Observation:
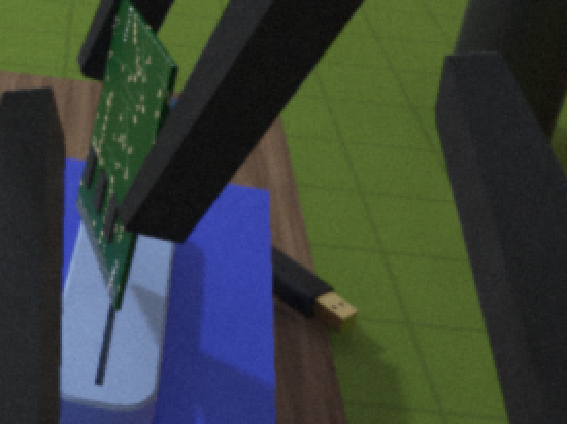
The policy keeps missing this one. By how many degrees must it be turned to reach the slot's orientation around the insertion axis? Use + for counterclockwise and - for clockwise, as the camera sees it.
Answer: -17°

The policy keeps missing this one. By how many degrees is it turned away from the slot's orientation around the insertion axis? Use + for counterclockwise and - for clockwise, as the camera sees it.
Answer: 17°

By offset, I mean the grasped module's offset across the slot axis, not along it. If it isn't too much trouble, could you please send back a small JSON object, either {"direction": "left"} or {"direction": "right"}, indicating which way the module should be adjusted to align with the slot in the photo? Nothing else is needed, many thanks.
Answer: {"direction": "right"}

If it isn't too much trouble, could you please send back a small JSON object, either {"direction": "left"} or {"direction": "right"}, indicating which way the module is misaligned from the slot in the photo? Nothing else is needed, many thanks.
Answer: {"direction": "left"}

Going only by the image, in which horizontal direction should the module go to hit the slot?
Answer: Rightward

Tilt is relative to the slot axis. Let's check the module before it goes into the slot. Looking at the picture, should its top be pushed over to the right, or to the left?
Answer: Left

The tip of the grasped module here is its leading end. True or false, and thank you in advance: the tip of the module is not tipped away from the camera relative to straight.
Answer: True
